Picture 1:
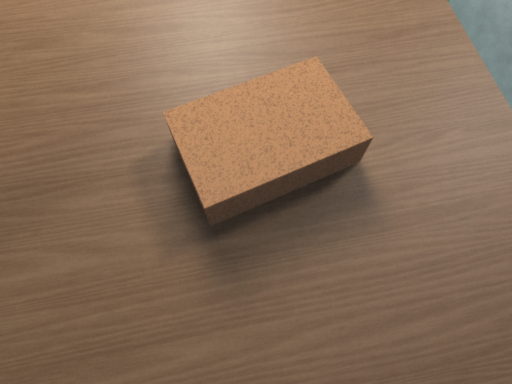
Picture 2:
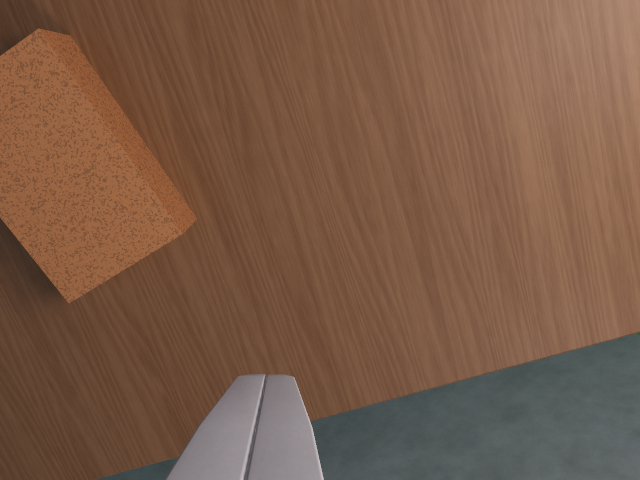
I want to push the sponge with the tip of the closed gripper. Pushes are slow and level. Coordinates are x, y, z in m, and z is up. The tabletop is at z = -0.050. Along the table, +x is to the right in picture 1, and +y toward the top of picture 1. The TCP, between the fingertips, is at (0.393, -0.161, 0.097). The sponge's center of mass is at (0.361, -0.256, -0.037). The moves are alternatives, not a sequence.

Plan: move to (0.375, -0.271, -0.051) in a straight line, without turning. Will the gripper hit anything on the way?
Yes.

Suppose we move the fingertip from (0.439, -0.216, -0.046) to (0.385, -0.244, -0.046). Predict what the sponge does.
It slides along with almost no turn.

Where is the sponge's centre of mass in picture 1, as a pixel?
(265, 138)

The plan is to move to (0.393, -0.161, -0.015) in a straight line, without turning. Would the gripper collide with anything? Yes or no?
No

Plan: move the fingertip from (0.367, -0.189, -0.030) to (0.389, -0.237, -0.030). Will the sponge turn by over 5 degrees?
Yes.

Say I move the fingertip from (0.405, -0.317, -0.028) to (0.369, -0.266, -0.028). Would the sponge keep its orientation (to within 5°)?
Yes.
